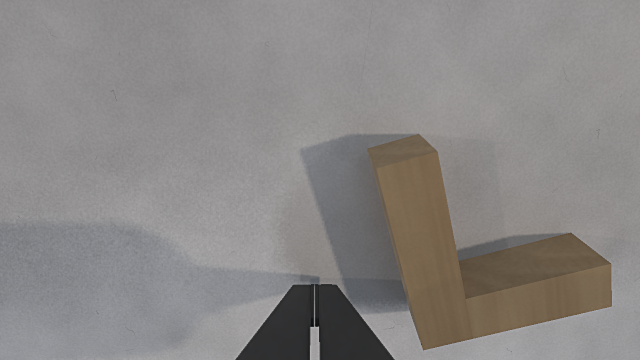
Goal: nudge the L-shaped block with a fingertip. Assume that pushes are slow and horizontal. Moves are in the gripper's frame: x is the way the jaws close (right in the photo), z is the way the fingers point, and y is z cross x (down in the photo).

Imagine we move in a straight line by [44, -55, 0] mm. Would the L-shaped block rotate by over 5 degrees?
Yes.
